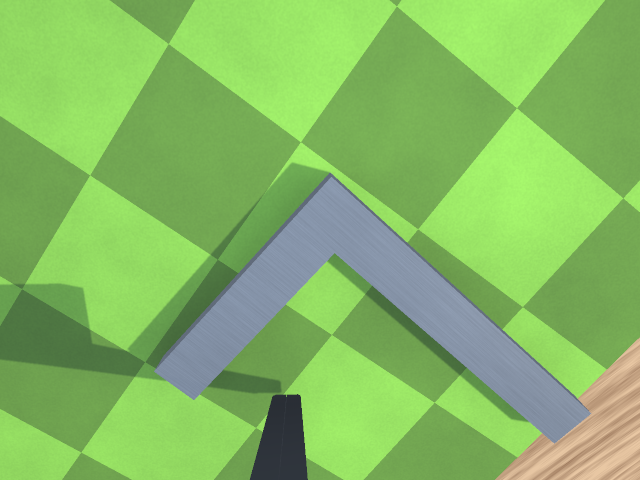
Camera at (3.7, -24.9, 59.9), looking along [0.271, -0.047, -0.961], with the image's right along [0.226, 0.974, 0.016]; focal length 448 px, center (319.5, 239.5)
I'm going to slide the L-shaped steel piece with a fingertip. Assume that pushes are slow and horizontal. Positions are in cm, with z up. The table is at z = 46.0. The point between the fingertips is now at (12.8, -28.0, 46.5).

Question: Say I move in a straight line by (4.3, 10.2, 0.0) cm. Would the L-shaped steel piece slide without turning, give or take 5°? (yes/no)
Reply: yes

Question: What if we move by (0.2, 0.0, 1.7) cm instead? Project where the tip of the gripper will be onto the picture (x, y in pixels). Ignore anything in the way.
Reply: (285, 438)
